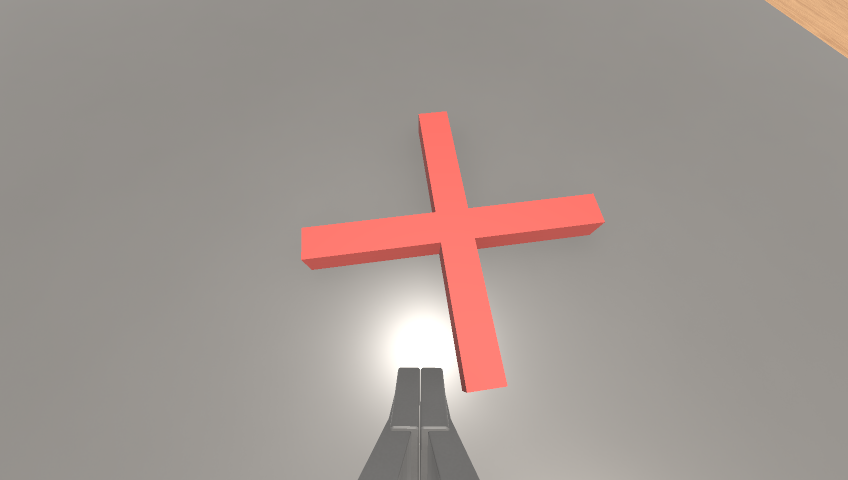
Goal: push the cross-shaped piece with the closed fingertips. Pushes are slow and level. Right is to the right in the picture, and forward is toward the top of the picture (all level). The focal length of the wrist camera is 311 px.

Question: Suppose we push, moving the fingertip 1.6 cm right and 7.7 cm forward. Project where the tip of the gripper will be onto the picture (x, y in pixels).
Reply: (449, 233)

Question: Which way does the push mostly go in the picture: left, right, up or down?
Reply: up

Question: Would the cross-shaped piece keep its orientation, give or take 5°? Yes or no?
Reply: Yes
